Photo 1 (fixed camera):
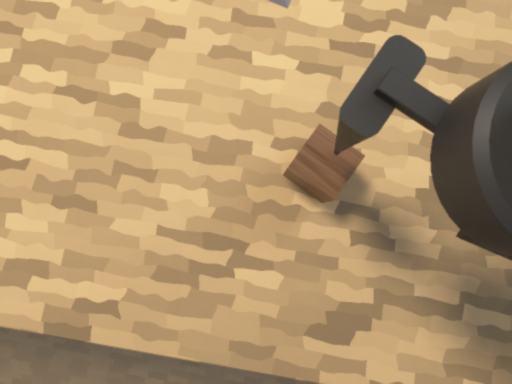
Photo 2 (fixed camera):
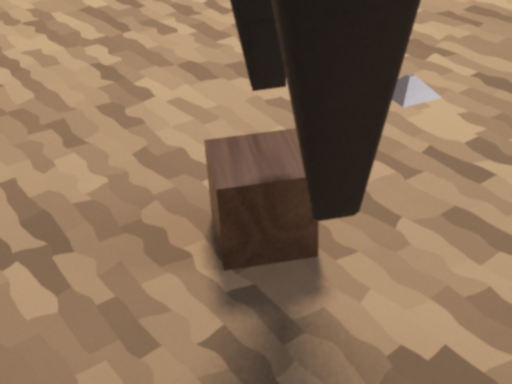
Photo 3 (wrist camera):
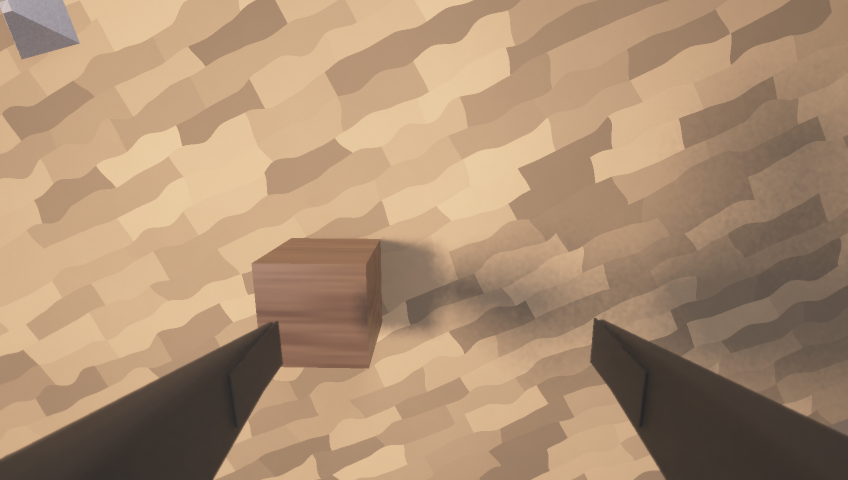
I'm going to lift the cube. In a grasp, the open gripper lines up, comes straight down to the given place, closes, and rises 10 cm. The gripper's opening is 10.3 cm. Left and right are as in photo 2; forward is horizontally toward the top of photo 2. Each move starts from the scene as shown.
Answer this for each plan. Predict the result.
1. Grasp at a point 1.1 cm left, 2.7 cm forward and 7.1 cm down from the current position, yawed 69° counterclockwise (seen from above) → It's held firmly, and lifts cleanly.
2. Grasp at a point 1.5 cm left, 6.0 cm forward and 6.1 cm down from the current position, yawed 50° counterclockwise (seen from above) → It's held firmly, and lifts cleanly.
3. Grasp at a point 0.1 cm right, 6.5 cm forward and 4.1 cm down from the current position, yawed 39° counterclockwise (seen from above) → It slips out as the fingers close.
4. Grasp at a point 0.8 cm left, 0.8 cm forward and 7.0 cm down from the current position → A finger hits the cube on the way in.
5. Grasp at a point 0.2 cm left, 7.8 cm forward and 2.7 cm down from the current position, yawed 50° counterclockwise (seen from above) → The fingers miss it, and close on air.
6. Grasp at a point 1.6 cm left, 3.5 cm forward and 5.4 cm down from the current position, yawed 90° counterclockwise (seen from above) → It's held firmly, and lifts cleanly.
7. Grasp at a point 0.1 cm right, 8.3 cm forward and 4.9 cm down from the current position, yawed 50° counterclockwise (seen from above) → It slips out as the fingers close.
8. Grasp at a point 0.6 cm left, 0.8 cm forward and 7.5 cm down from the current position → A finger hits the cube on the way in.
